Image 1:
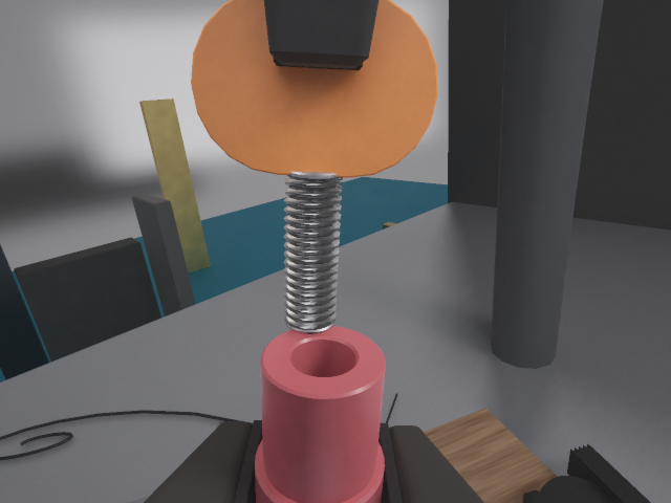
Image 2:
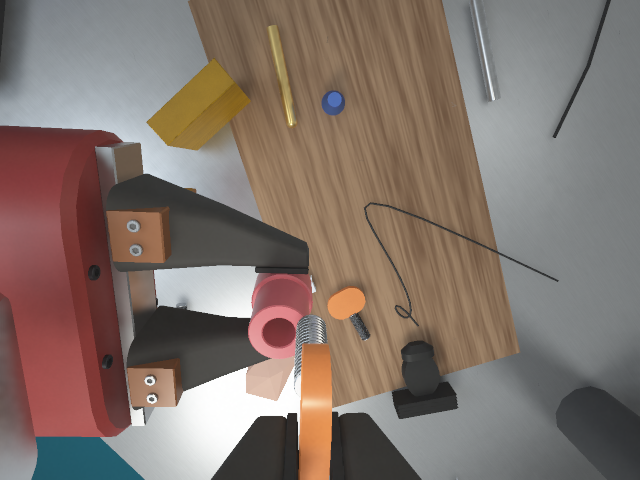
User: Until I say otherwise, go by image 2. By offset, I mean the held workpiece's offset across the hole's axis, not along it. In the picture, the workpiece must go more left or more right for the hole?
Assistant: More left

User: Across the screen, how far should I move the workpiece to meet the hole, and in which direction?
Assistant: 10.5 mm to the left

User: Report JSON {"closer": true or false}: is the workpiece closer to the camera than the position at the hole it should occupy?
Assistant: {"closer": true}

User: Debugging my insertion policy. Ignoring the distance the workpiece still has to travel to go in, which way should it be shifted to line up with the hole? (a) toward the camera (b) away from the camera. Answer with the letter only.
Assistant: b

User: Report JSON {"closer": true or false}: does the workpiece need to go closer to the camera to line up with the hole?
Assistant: {"closer": false}
